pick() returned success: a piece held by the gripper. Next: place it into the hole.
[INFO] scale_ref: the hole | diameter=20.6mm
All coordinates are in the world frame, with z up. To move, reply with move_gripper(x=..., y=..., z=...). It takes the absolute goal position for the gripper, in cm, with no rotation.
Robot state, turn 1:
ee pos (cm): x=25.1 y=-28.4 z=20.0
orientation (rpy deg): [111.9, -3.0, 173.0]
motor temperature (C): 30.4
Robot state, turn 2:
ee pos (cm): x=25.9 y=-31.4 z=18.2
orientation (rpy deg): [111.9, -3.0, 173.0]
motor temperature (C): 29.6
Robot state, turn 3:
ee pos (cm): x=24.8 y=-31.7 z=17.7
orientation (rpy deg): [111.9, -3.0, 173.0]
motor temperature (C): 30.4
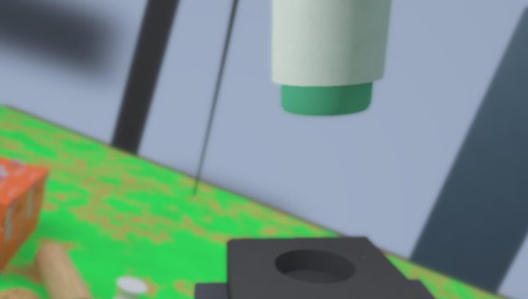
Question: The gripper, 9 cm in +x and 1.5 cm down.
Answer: move_gripper(x=33.8, y=-31.7, z=16.2)
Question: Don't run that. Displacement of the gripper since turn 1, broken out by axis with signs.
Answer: x=-0.3 y=-3.3 z=-2.3
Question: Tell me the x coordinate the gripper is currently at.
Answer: 24.8 cm
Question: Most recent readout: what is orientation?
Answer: [111.9, -3.0, 173.0]
